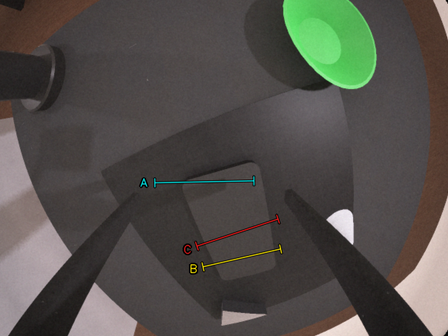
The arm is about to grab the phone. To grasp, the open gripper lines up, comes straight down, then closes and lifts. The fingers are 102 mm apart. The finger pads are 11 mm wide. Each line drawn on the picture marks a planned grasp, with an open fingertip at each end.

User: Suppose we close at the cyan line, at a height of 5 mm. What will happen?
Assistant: A finger hits the phone on the way in.
